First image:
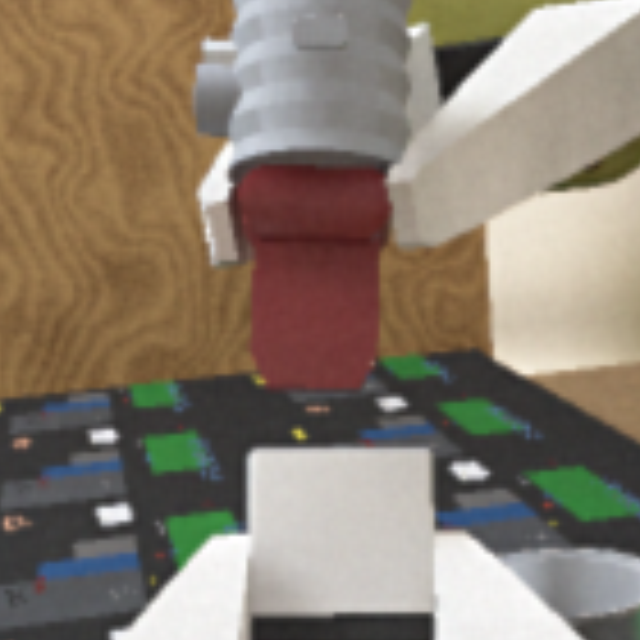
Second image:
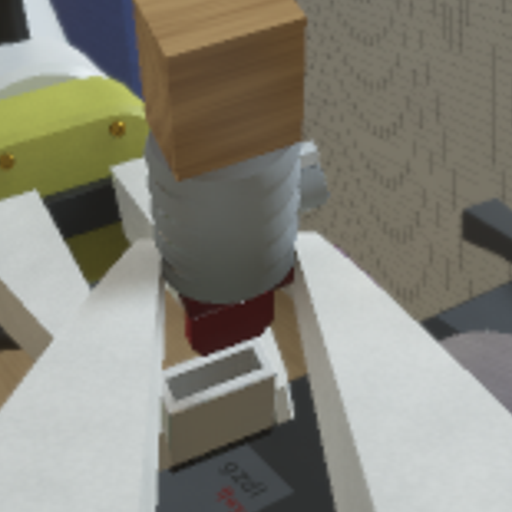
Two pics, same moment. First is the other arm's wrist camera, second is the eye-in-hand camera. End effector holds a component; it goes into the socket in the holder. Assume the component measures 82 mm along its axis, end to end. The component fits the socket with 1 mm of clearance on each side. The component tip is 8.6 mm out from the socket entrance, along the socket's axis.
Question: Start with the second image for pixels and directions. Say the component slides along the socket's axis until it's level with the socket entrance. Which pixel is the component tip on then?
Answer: [230, 366]
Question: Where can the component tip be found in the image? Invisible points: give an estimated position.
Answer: [230, 341]
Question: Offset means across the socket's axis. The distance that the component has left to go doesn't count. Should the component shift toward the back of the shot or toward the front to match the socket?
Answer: Toward the front
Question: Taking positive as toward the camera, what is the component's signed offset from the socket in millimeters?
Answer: -1.6 mm
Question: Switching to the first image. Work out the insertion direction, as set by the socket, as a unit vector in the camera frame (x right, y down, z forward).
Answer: [0.02, 0.97, -0.24]
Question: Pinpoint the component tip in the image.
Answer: [313, 389]
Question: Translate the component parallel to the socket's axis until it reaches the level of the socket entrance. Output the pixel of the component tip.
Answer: [313, 455]
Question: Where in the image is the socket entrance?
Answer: [340, 455]
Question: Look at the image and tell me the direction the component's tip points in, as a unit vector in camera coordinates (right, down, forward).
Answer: [-0.01, 0.97, -0.22]
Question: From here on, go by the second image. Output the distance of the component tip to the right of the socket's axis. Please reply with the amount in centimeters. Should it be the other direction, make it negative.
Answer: 0.30
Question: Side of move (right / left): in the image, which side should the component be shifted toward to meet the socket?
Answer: Left
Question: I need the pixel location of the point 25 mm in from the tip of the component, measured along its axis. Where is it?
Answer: [227, 260]
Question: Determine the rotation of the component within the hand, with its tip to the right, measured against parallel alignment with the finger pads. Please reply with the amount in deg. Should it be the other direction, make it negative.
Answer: 1
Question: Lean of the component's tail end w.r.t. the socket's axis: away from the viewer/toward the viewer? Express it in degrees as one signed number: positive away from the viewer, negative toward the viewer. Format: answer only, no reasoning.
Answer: 0
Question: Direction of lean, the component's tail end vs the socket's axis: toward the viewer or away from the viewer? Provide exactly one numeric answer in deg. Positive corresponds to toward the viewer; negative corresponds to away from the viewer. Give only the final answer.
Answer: 0
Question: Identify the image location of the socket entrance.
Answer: [214, 373]
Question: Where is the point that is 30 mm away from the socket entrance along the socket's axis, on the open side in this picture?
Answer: [215, 280]
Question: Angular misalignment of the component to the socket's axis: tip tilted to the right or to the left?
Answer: Right
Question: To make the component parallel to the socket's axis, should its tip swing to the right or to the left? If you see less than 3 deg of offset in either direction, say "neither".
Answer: neither
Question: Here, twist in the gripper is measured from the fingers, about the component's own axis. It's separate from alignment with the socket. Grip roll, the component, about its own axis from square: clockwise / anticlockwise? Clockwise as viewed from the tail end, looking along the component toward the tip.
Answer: Anticlockwise
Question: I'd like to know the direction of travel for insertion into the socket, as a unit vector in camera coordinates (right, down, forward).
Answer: [-0.02, 0.73, 0.68]
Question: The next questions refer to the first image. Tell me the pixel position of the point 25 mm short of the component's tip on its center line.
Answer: [317, 202]
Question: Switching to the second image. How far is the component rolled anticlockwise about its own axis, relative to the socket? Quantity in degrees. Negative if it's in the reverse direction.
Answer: -1
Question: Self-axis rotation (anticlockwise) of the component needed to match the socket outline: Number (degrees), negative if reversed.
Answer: 1
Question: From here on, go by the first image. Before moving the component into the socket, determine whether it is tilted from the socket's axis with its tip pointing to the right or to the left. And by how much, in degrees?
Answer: 2 deg left
